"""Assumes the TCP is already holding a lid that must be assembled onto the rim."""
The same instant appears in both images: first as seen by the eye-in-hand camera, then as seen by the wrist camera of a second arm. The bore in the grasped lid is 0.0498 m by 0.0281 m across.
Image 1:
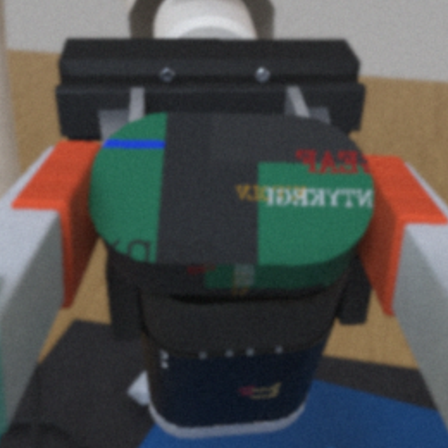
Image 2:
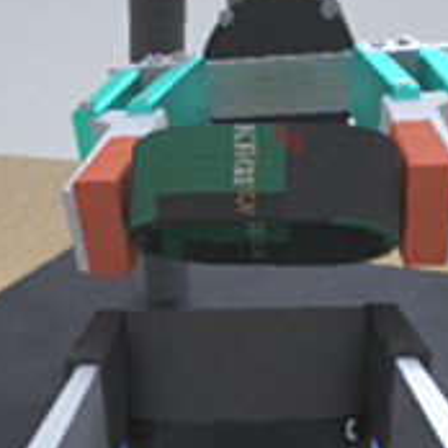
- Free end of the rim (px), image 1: [245, 256]
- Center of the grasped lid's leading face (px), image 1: [232, 222]
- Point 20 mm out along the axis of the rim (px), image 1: [251, 204]
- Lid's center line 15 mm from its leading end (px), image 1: [232, 190]
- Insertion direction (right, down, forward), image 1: [-0.10, 0.63, 0.77]
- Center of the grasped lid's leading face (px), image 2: [261, 245]
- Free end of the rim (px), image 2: [245, 309]
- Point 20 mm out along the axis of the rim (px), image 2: [243, 209]
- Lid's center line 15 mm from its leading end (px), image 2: [264, 173]
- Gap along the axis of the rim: 12.7 mm
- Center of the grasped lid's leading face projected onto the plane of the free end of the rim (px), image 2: [263, 308]
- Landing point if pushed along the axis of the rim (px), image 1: [229, 254]

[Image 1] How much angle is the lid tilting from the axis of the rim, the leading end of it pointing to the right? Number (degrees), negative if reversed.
2

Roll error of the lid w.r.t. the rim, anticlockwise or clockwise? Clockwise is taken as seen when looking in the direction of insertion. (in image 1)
Clockwise

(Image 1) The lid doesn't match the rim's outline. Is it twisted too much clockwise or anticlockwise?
clockwise

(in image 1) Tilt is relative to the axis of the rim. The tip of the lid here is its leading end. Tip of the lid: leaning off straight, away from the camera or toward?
Away

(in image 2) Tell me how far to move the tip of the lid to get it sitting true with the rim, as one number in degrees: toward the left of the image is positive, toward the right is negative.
-3°

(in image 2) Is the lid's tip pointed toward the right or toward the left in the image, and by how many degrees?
Toward the left, 3°
